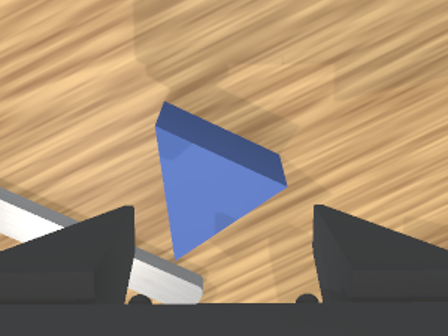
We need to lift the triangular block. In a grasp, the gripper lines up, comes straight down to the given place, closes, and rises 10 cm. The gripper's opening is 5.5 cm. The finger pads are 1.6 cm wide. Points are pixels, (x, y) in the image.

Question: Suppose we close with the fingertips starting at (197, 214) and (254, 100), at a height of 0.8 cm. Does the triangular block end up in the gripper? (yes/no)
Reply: no
